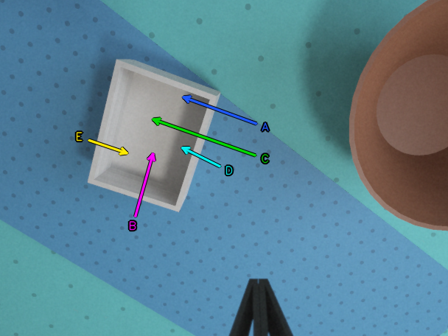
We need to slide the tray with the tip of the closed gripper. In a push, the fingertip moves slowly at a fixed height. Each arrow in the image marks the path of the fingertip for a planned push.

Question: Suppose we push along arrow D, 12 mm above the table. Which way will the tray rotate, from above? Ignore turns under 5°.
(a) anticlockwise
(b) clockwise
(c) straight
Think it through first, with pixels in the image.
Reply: The push goes from (219, 166) to (182, 147).
In the image, it goes mostly left.
The center of mass is at (157, 134).
The push's line passes through the center of mass.
Pushing left, through the center of mass, slides it with almost no turn.
Answer: c
